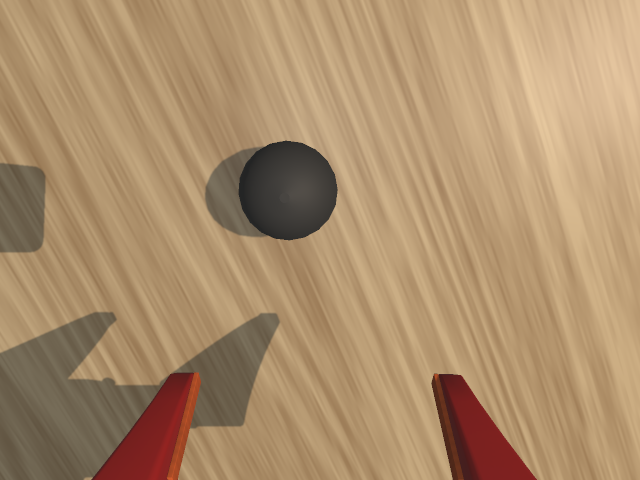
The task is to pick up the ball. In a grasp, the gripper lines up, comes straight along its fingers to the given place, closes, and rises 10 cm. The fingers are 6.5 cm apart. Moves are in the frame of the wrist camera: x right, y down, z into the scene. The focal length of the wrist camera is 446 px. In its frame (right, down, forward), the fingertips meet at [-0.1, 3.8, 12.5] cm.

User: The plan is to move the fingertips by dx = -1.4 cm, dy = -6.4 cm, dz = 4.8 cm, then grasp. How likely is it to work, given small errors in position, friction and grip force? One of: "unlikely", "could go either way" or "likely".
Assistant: likely
